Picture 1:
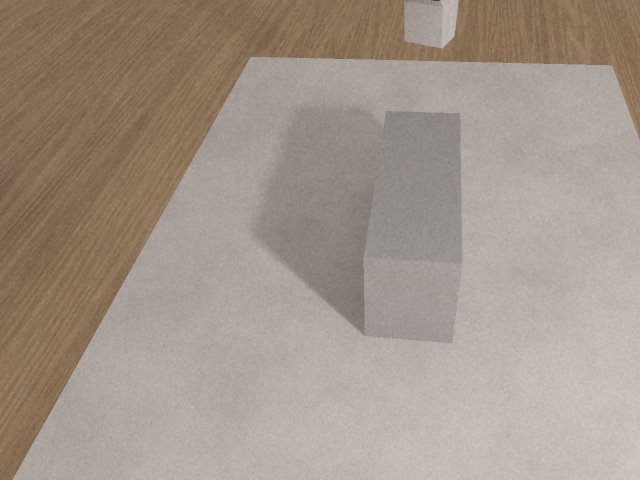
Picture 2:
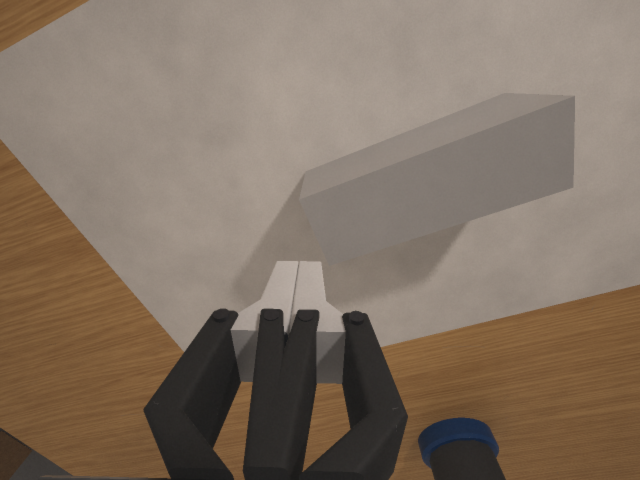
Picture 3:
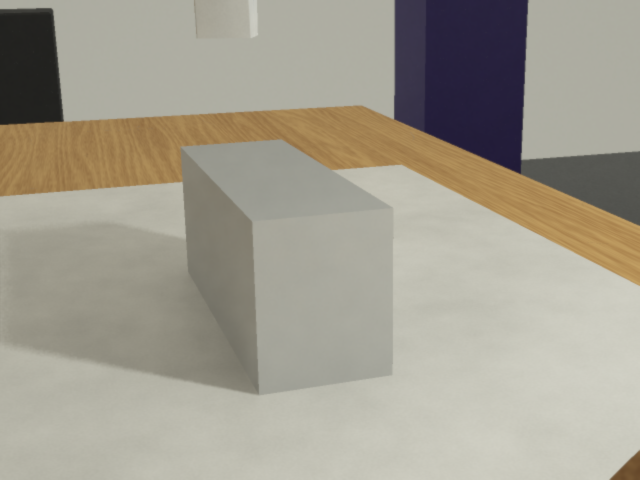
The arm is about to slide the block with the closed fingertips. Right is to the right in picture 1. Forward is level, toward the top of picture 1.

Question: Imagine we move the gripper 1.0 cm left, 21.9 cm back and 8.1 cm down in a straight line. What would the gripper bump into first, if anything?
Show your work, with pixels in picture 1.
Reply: Path of the gripper's tip: (429, 38) to (463, 465)
Height above the table: 10.2 cm to 2.1 cm
After 13.2 cm, a finger hits the block at (423, 232).
Answer: The block
